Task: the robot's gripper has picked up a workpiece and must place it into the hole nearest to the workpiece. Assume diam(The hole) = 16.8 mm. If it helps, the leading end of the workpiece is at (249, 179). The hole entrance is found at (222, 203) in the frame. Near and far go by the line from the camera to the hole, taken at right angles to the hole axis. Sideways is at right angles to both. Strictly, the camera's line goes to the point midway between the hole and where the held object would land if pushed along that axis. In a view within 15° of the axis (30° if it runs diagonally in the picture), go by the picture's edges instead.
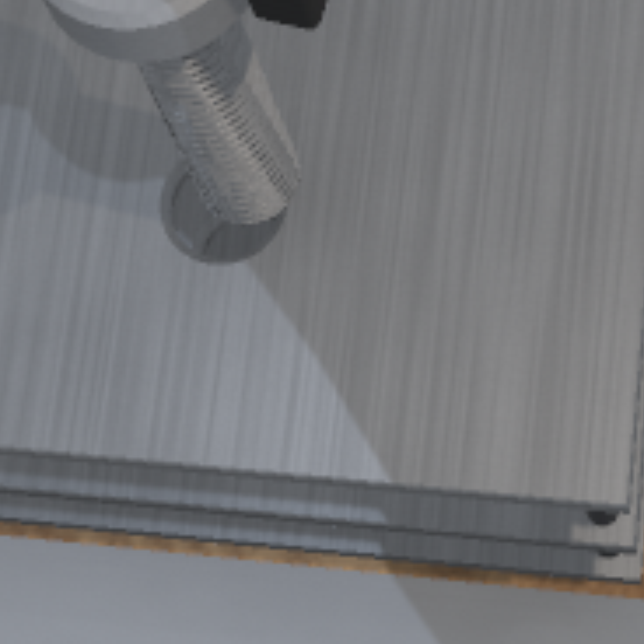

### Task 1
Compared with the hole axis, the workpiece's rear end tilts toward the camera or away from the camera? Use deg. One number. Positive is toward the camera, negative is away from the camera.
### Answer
-5
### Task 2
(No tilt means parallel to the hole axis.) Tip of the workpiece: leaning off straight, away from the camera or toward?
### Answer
Toward
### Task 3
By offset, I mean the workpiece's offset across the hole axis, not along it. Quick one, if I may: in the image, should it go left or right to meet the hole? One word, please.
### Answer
left
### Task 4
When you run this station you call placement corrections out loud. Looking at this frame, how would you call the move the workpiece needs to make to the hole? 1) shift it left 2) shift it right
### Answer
1
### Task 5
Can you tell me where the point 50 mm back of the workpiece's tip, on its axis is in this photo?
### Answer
(185, 34)
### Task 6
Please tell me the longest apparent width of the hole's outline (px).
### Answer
110 px
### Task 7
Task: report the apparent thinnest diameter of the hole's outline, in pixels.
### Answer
102 px
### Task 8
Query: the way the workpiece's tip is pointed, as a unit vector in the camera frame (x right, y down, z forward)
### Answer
[0.18, 0.46, 0.87]
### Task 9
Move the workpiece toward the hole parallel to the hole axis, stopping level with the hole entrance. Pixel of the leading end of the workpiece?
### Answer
(255, 191)
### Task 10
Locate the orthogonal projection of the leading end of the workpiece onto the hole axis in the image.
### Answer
(217, 191)
